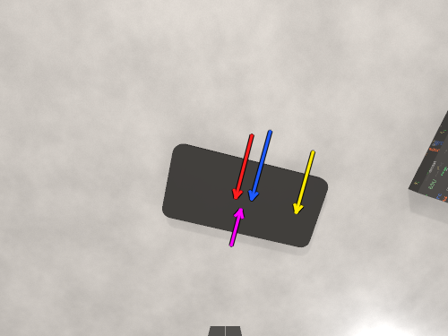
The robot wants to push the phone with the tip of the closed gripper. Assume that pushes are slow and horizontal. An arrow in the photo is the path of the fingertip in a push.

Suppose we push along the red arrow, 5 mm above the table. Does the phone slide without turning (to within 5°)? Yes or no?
No
